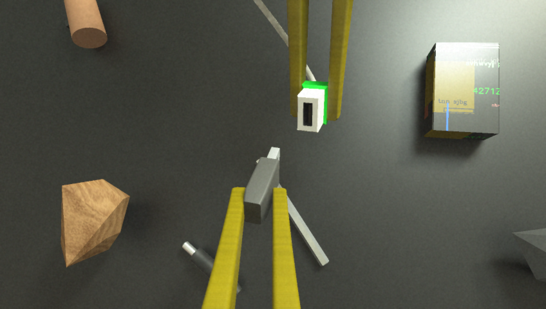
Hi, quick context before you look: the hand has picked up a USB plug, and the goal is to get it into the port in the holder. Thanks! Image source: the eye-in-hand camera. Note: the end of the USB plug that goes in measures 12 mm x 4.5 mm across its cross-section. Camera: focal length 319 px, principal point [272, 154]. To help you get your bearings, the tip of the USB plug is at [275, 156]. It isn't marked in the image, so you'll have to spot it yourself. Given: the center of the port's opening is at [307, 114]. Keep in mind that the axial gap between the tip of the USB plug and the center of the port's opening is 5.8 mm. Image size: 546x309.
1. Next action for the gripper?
Tilt the USB plug's back end 5° left and 7° up in the image, pivoting on its tip. Twist it 4° counterclockwise, as seen from its back end. Shift the USB plug 14.7 mm right and 23.5 mm up in the image. Then slide it straight in.
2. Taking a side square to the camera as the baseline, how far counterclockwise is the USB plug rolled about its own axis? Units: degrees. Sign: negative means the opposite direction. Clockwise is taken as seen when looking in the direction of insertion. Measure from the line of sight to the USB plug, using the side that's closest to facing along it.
17
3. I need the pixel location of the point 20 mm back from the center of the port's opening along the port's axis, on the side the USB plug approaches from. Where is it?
[296, 130]
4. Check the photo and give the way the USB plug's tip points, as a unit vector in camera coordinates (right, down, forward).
[0.24, -0.57, 0.79]
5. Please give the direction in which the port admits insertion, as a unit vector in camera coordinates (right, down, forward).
[0.33, -0.45, 0.83]
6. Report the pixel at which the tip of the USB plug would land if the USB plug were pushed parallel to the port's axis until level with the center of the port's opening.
[279, 151]
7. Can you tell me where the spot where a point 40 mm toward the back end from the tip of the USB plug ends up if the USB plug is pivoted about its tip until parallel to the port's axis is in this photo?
[244, 200]
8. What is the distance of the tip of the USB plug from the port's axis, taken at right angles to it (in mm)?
27.7 mm
